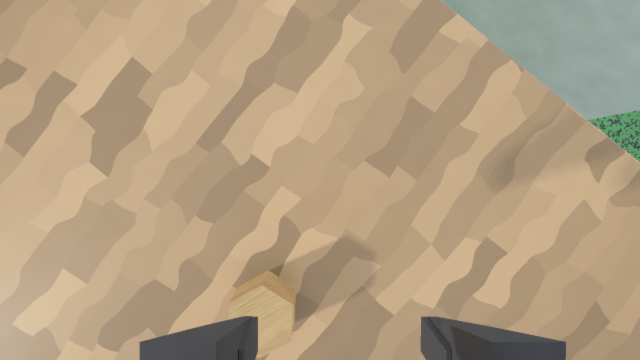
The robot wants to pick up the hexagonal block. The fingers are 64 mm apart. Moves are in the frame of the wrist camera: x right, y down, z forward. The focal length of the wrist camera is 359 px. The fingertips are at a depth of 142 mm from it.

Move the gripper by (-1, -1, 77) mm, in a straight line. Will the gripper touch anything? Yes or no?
Yes

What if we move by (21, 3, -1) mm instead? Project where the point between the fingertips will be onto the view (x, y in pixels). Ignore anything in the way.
(393, 342)
